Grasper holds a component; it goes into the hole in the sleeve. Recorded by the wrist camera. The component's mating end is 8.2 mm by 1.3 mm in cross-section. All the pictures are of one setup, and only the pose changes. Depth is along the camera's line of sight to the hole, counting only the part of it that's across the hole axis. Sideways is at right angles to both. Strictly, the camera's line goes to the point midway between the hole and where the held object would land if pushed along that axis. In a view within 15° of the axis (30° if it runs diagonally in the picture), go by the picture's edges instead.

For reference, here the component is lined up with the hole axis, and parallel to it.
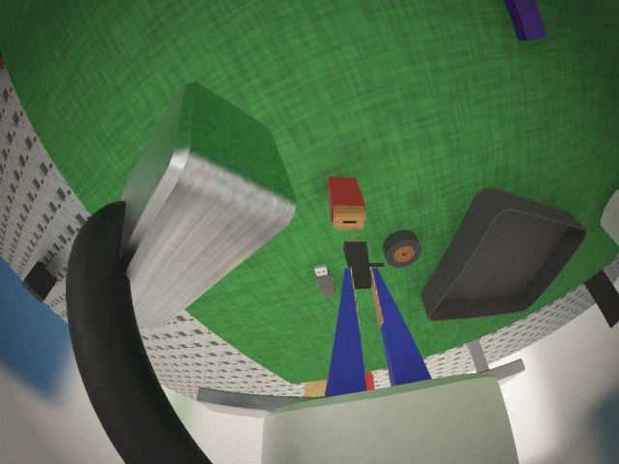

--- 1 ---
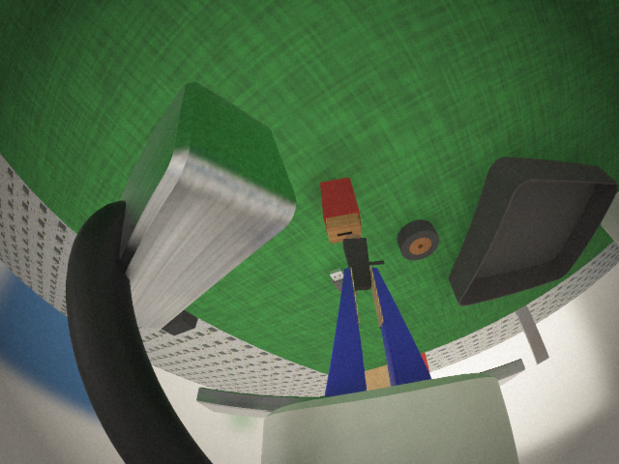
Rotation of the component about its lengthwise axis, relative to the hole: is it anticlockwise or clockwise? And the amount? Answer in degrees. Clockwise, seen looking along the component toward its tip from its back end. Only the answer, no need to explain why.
clockwise, 10 degrees
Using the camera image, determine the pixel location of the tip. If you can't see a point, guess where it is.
x=352, y=234
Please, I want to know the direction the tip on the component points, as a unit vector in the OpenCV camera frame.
[-0.04, -0.74, 0.67]

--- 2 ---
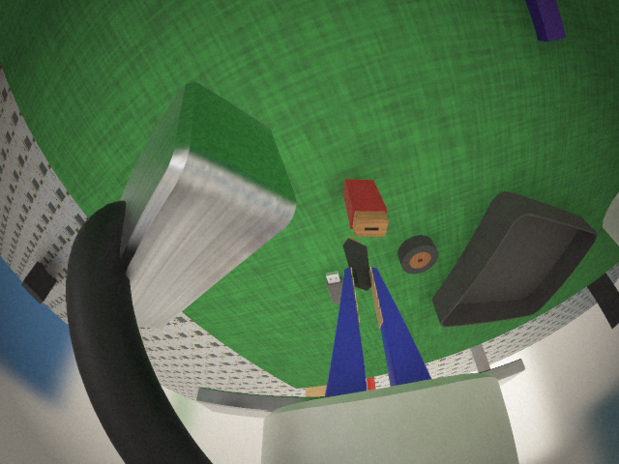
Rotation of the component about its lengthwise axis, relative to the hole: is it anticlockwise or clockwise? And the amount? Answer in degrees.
clockwise, 29 degrees
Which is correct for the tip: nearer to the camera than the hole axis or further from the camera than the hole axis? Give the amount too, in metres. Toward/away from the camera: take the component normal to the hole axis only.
further, 0.0012 m
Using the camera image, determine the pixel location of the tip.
x=353, y=239
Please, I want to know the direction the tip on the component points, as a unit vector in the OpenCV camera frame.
[0.00, -0.62, 0.78]

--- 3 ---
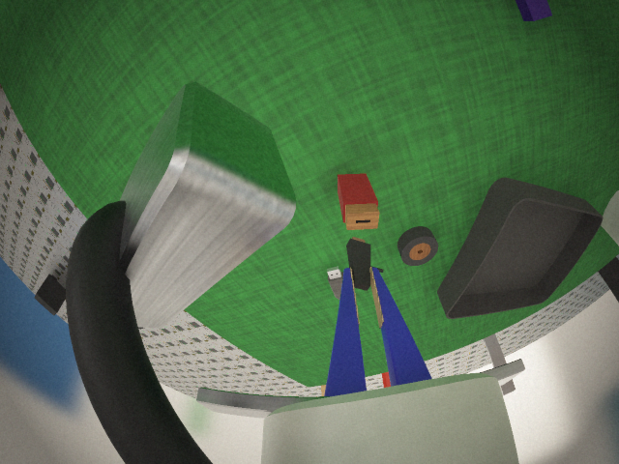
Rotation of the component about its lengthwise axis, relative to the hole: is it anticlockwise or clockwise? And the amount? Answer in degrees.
clockwise, 20 degrees
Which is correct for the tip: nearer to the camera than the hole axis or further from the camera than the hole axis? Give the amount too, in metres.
further, 0.0052 m
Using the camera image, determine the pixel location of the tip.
x=358, y=238
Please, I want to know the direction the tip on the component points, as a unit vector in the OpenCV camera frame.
[0.10, -0.65, 0.76]

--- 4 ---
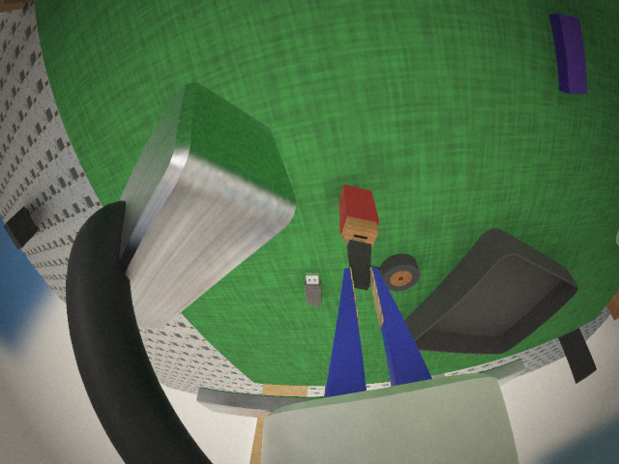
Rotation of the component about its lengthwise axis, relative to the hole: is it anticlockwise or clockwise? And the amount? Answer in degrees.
0 degrees
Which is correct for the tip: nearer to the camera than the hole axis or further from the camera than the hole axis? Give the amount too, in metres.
nearer, 0.0006 m
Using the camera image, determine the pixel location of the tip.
x=358, y=239
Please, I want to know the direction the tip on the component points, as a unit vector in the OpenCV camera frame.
[0.11, -0.63, 0.77]

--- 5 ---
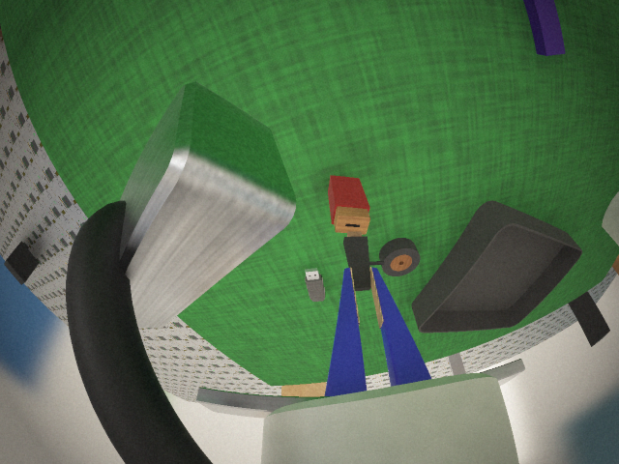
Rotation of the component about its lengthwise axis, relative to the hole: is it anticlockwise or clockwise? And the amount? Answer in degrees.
anticlockwise, 5 degrees
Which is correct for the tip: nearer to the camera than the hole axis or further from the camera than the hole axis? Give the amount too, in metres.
nearer, 0.0001 m
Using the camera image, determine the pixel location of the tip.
x=353, y=232
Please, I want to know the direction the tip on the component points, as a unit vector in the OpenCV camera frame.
[-0.03, -0.81, 0.59]

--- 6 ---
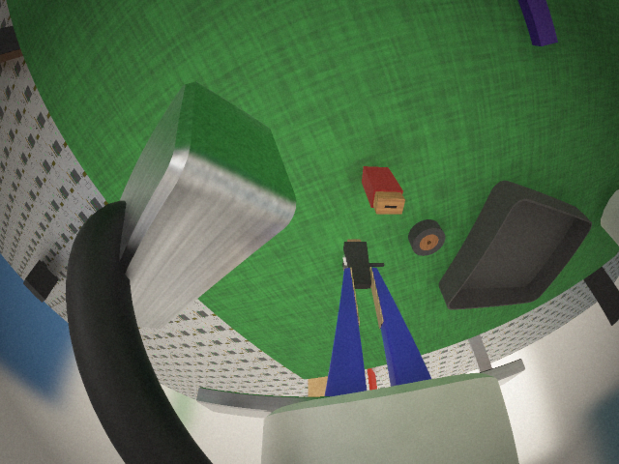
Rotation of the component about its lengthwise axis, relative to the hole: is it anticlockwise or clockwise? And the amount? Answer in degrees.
0 degrees
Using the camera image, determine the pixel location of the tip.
x=353, y=239
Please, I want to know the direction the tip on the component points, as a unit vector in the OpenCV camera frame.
[0.00, -0.62, 0.78]

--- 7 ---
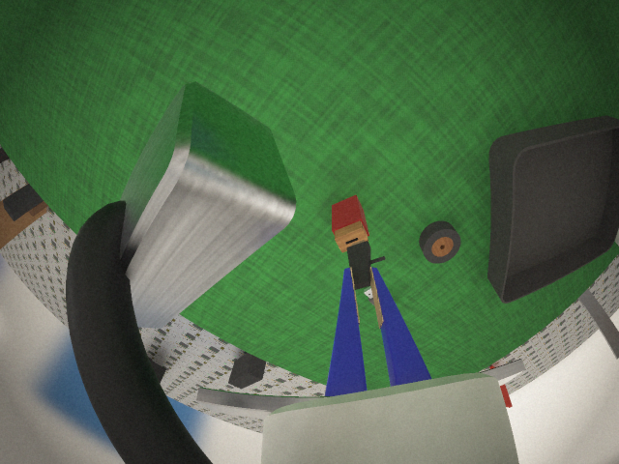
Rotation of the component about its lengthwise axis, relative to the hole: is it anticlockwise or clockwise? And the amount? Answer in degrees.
clockwise, 1 degree
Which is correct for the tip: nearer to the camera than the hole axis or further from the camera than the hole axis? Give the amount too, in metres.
nearer, 0.0062 m
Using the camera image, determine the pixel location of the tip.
x=358, y=242
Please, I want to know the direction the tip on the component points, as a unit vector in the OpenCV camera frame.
[0.11, -0.56, 0.82]
